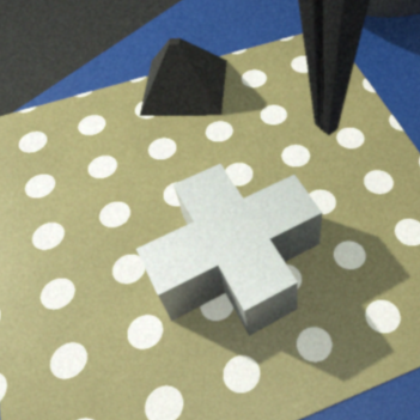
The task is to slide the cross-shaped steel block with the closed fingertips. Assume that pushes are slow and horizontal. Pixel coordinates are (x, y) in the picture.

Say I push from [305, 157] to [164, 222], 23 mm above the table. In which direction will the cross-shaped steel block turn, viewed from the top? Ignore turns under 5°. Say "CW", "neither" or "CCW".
CCW
